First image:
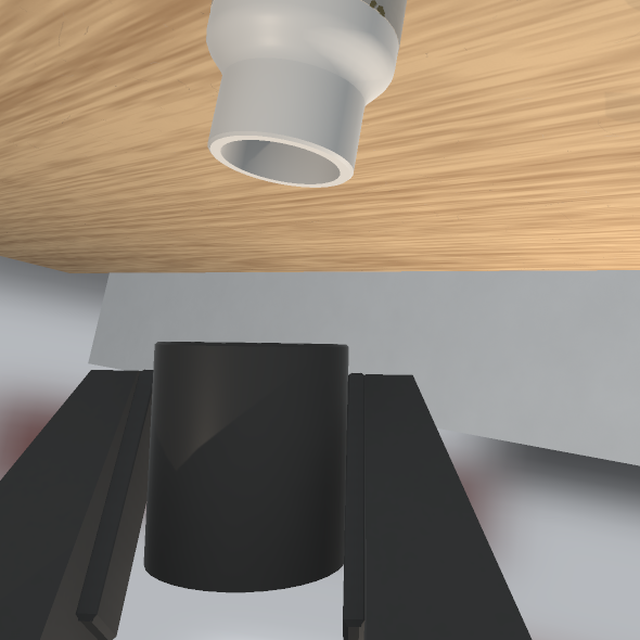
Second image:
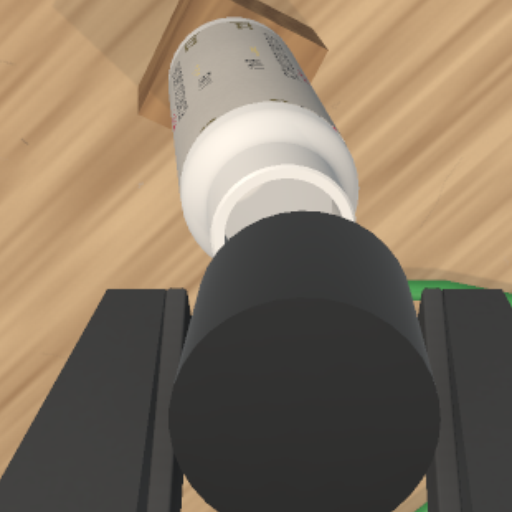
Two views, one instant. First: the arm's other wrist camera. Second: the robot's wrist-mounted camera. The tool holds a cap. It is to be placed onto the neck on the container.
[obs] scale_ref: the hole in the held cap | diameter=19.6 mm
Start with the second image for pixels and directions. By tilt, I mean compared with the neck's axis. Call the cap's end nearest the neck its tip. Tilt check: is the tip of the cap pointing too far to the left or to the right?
right

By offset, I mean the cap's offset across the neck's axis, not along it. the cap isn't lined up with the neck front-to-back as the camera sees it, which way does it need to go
back, away from the camera

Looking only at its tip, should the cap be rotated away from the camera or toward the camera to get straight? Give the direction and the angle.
Toward the camera, 7°

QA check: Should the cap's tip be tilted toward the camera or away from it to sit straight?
The tip should be tilted 7° toward the camera.

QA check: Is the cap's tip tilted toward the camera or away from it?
The tip is tilted 7° away from the camera.
